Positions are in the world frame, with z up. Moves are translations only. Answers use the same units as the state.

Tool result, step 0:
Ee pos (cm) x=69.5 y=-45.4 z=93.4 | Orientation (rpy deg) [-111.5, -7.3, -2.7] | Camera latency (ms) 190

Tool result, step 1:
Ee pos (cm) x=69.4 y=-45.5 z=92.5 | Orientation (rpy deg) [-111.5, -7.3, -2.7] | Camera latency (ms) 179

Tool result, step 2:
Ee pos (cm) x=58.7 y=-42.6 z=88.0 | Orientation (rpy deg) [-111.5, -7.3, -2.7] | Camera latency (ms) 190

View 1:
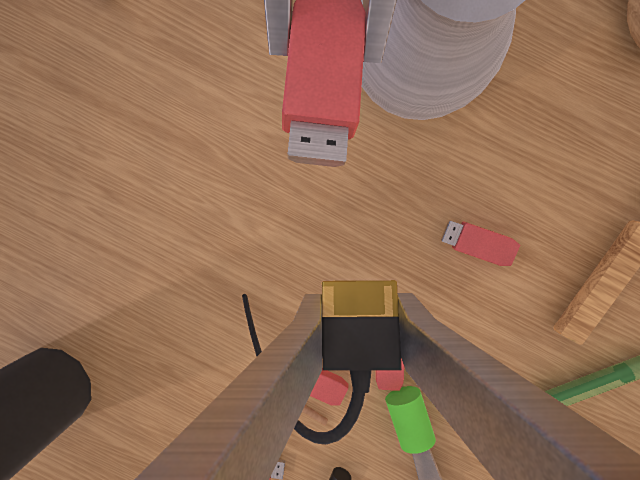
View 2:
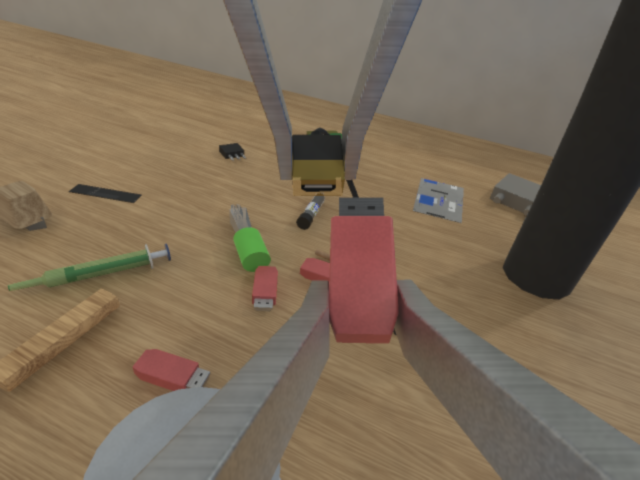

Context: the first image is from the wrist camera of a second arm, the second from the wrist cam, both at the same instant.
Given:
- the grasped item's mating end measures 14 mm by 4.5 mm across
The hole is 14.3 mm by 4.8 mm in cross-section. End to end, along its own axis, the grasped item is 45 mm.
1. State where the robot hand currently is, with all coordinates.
x=58.7 y=-42.6 z=88.0
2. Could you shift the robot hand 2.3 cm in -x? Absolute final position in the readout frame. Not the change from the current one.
x=56.4 y=-42.6 z=88.0
